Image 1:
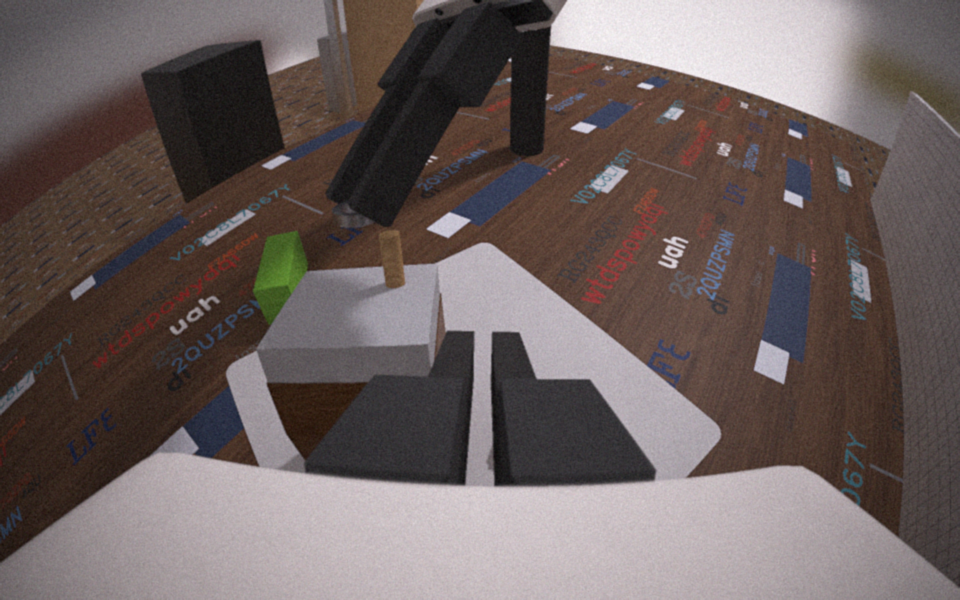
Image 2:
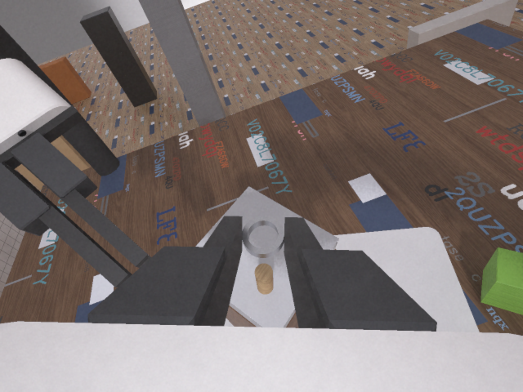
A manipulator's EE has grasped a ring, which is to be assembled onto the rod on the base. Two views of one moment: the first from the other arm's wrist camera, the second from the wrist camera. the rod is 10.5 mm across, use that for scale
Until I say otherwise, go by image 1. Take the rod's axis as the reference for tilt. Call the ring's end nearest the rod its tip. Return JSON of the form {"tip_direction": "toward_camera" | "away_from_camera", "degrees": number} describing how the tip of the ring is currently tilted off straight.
{"tip_direction": "away_from_camera", "degrees": 3}
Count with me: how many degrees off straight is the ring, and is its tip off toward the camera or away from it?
3 degrees, away from the camera.
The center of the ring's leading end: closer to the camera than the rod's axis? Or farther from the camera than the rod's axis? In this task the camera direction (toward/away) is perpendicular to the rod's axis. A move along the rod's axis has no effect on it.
Closer
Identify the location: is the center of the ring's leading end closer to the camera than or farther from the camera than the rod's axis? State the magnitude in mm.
Closer, 5.4 mm
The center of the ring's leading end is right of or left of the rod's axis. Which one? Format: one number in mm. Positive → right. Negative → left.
-14.2
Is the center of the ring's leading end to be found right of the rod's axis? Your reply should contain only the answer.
No
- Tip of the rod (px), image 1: (389, 233)
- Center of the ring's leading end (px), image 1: (357, 218)
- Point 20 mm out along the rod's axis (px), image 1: (384, 195)
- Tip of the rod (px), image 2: (263, 272)
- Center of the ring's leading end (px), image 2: (263, 238)
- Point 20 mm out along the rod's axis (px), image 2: (262, 259)
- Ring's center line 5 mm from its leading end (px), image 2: (262, 234)
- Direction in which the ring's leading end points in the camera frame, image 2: [0.10, 0.55, 0.83]
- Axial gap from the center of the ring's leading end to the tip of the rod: 11.9 mm
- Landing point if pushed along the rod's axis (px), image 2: (264, 247)
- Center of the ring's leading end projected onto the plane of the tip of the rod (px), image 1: (361, 241)
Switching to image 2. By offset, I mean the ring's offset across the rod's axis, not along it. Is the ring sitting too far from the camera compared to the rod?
Yes
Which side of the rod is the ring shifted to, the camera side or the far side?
The far side, 15.1 mm.
